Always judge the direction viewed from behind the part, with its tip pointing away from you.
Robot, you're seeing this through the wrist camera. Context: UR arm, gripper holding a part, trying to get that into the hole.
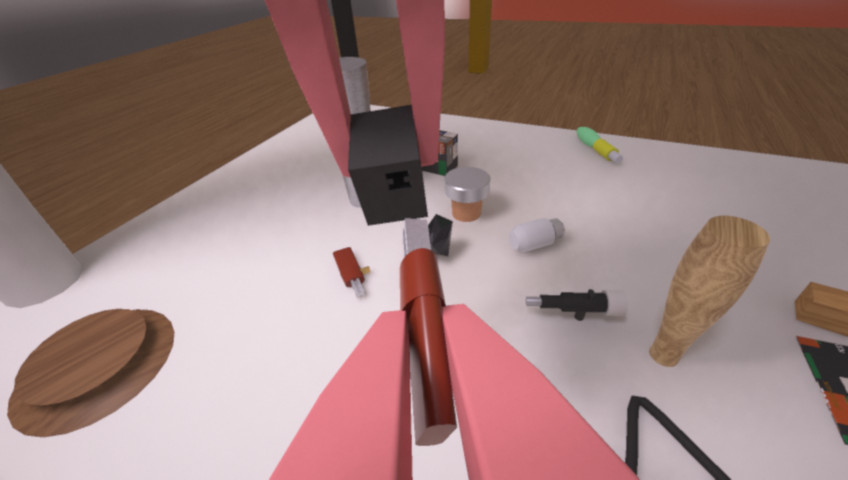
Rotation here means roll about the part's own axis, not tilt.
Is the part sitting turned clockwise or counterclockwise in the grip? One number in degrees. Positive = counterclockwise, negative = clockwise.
-13

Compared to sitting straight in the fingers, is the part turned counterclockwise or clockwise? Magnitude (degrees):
Clockwise, 13°
